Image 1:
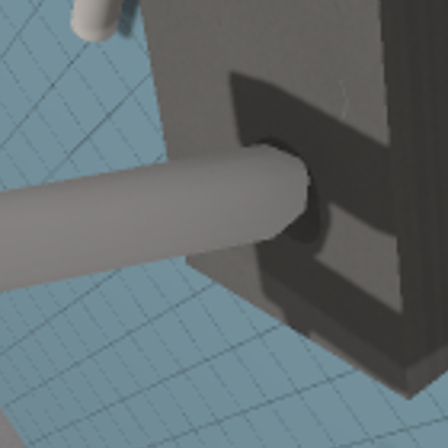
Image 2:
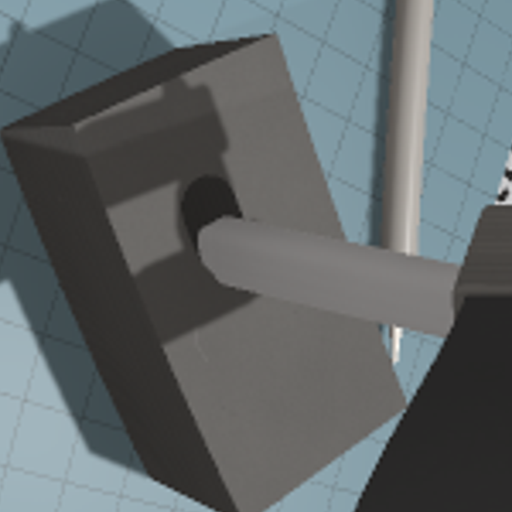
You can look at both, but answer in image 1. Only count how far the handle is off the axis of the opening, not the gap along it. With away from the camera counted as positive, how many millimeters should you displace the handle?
4 mm

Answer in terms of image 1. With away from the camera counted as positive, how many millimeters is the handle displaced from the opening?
-4 mm

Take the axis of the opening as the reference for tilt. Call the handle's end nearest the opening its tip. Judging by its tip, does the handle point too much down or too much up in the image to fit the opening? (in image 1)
down
